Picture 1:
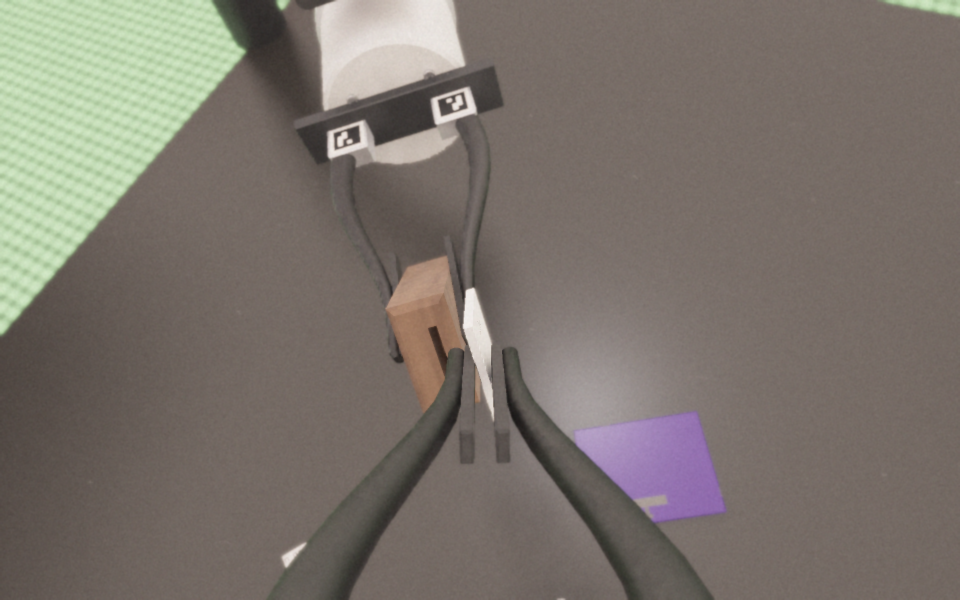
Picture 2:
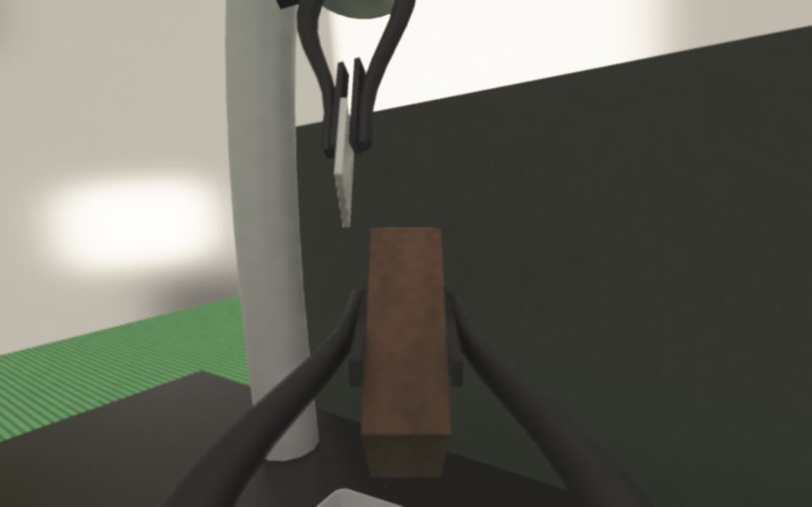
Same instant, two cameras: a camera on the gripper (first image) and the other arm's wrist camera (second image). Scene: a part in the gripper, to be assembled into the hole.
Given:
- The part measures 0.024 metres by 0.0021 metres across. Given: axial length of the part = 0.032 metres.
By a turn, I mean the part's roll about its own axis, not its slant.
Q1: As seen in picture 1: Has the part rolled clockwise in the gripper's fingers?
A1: no
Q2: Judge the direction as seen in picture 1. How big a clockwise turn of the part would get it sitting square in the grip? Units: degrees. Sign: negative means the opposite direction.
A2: 16
